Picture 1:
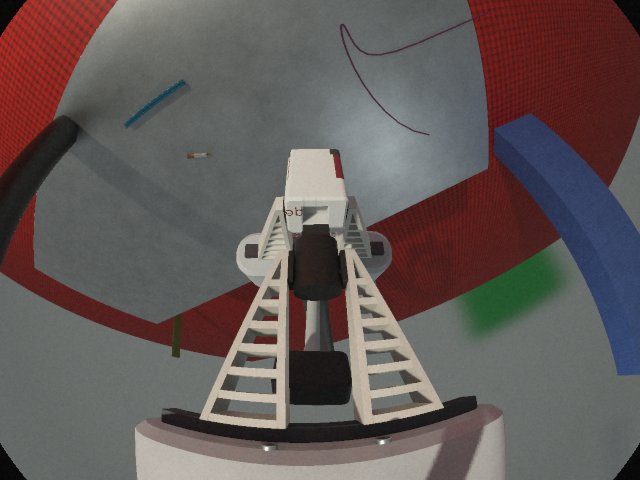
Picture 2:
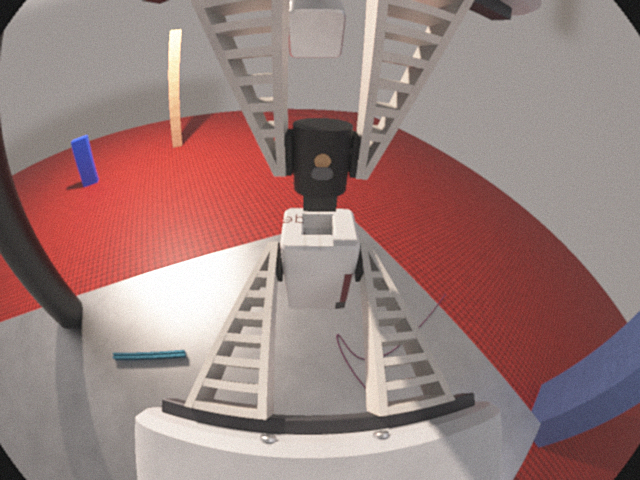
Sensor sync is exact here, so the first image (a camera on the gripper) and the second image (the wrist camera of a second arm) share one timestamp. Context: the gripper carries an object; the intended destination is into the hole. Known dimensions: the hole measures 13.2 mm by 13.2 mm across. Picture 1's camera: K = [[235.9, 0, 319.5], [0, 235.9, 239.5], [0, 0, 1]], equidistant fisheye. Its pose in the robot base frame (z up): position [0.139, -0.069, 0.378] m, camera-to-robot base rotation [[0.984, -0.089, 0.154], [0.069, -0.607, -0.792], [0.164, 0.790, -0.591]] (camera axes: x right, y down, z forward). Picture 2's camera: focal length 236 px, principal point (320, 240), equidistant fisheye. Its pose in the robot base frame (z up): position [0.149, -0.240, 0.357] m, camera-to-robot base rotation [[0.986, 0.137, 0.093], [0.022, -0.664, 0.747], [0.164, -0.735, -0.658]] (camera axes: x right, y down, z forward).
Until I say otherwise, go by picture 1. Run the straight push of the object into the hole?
Yes. It's lined up and straight, so slide it straight in.
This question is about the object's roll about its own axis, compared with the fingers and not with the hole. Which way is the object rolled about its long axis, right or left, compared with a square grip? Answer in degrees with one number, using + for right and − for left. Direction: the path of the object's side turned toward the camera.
-1
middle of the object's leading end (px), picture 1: (315, 232)
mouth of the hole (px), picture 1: (315, 216)
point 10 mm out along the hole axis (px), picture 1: (315, 230)
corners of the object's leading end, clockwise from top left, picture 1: (303, 224), (328, 224), (327, 239), (303, 239)
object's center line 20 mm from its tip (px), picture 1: (316, 267)
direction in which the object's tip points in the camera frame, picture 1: [-0.04, -0.81, 0.59]
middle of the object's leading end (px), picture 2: (319, 203)
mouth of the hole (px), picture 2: (318, 223)
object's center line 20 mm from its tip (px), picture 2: (321, 157)
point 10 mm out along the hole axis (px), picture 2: (319, 204)
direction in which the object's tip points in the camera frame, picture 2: [-0.04, 0.73, 0.68]
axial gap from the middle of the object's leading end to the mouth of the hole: 10.8 mm
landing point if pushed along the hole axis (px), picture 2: (318, 223)
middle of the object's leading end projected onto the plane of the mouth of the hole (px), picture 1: (315, 215)
